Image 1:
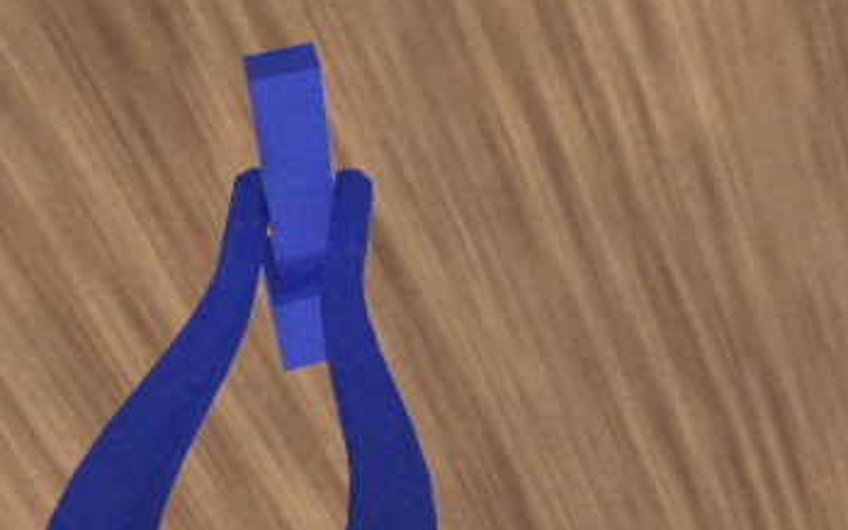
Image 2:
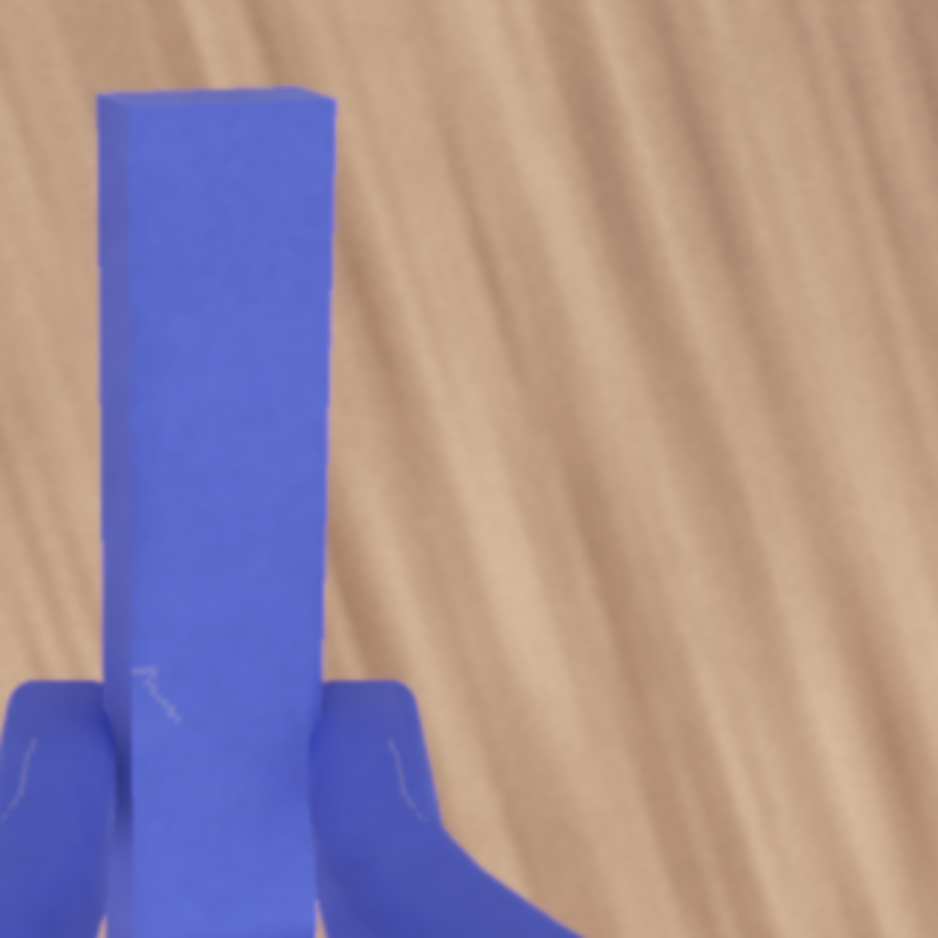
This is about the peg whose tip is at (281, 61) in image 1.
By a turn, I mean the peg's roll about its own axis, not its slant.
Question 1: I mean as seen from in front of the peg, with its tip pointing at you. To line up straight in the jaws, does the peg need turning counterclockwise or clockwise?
Clockwise
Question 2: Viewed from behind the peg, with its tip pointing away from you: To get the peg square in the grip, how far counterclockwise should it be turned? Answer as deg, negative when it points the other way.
19.0
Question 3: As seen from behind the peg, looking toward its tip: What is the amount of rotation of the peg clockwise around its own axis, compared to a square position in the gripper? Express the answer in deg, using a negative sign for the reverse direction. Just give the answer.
19.0
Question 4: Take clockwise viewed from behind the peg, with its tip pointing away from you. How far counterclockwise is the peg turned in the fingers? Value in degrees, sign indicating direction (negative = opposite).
-19.0
